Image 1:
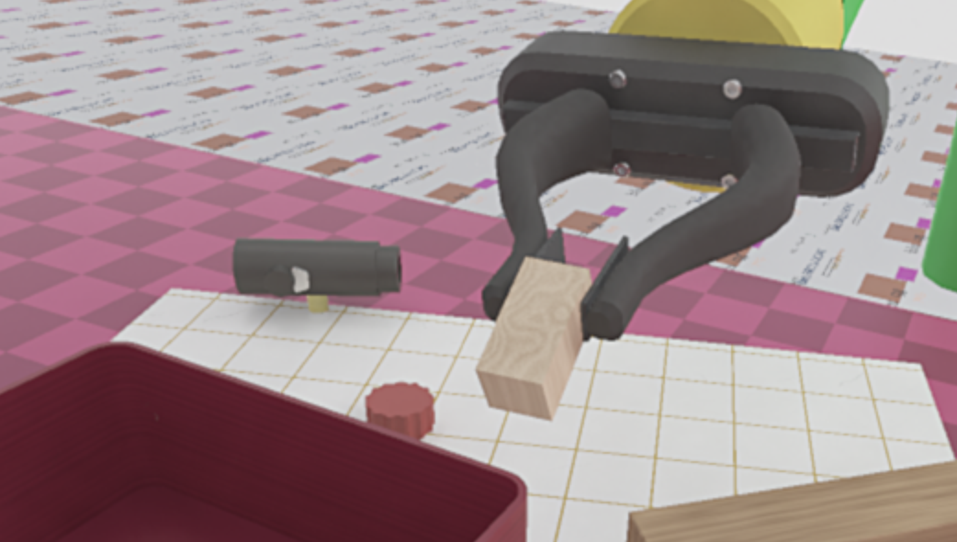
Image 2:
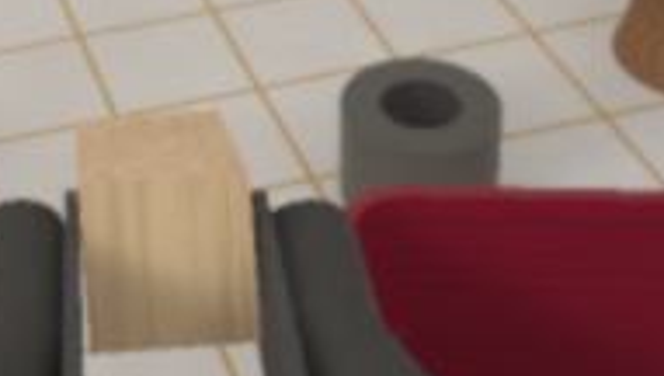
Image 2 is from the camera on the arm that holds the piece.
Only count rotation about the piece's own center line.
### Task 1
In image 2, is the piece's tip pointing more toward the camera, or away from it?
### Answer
away
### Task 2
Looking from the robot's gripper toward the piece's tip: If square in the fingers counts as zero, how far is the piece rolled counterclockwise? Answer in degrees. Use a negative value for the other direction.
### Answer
4
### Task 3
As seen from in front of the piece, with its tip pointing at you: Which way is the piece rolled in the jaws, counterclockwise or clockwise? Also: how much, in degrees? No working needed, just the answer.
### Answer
clockwise, 4 degrees
